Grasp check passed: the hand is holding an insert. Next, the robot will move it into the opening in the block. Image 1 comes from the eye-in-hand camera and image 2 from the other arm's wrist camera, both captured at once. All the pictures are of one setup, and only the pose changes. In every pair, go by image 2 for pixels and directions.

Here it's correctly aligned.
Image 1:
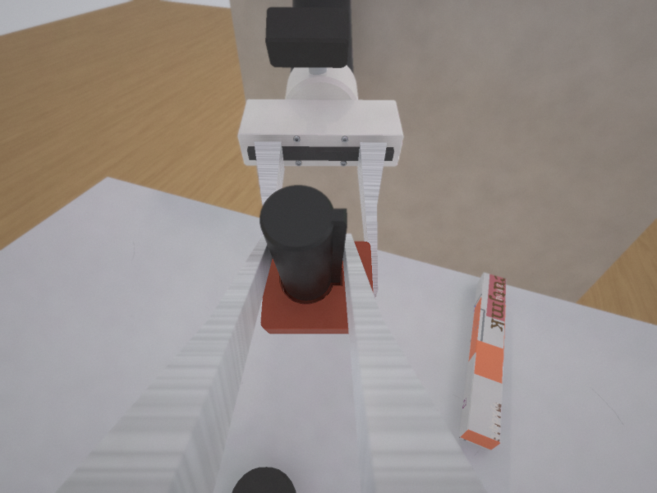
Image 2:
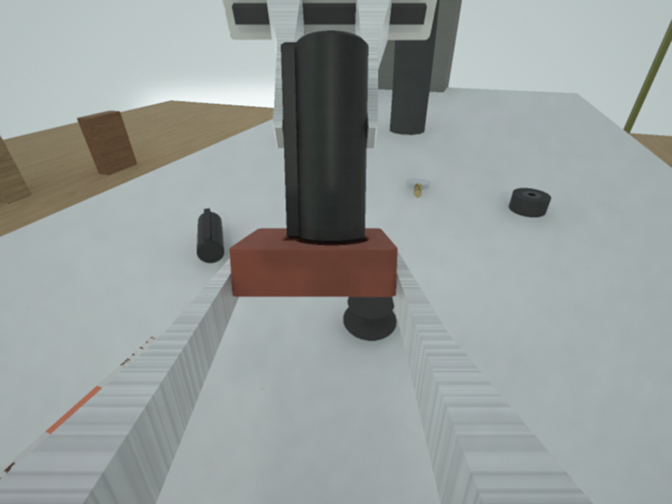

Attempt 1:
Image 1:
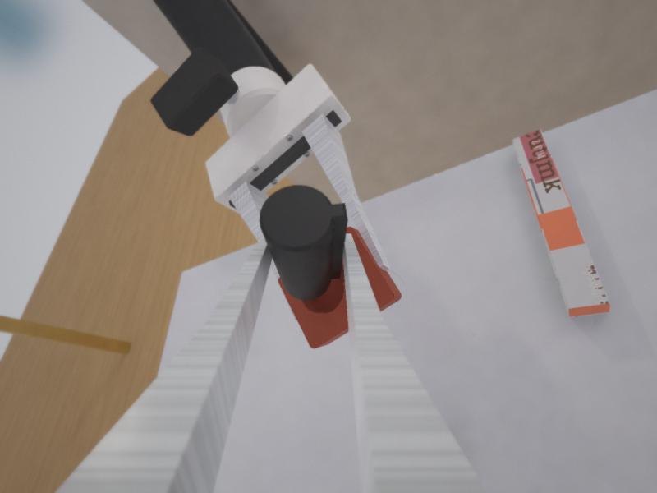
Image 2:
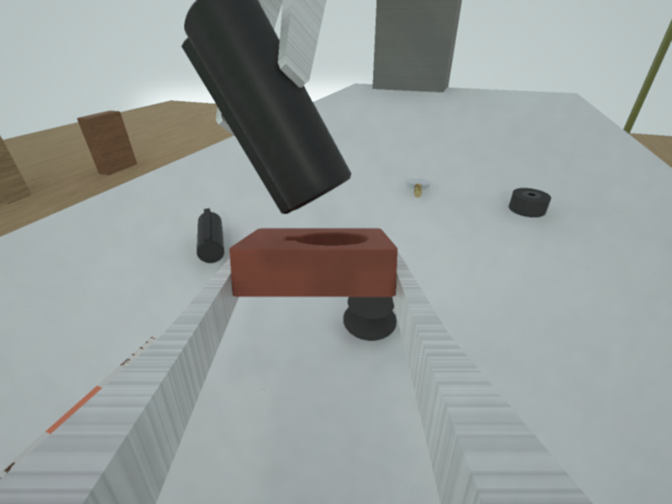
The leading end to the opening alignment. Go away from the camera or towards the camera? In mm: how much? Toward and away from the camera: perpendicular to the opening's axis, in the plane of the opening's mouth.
4.5 mm away

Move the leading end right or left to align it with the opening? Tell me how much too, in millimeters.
3.4 mm right
